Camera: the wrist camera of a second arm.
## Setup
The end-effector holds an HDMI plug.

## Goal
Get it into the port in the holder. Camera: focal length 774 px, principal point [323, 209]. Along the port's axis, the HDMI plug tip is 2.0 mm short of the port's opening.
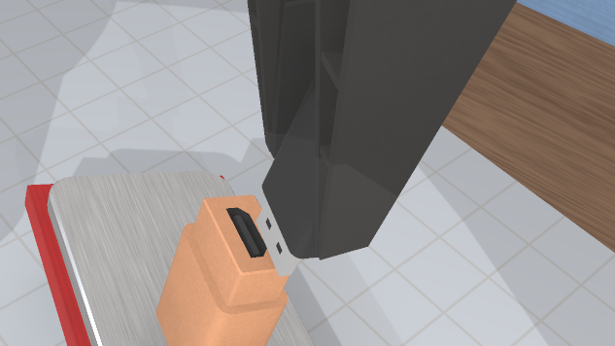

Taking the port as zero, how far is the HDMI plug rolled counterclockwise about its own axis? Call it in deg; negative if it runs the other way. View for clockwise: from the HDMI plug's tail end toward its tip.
-2
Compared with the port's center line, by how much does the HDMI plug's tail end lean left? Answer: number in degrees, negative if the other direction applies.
-3
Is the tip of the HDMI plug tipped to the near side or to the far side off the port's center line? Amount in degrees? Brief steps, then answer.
If it were straight, the HDMI plug would be seen about 48° from end-on
It's seen about 44° from end-on
Its tail end leans 48 - 44 = 4° to the near side, so its tip points to the far side
Final answer: far side, 4°
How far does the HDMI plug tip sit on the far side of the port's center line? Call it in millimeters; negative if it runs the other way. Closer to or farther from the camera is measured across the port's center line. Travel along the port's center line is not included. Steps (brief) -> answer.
Tip at [276, 248], port at [248, 231]
Gap along the axis ≈ 2.0 mm
Pushed straight in, it lands at [273, 254]
Its miss has a component of 11.6 px to the near side
Scale that way ≈ 3.26 px/mm
Offset = 11.6 / 3.26 = 3.6 mm
Final answer: -3.6
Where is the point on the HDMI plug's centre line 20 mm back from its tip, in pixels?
[312, 182]
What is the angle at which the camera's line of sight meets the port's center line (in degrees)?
48°
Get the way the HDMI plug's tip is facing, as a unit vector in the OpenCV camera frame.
[-0.38, 0.64, 0.67]
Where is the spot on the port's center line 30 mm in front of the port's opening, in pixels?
[294, 118]
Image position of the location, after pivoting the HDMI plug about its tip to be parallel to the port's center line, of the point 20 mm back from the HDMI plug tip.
[309, 175]
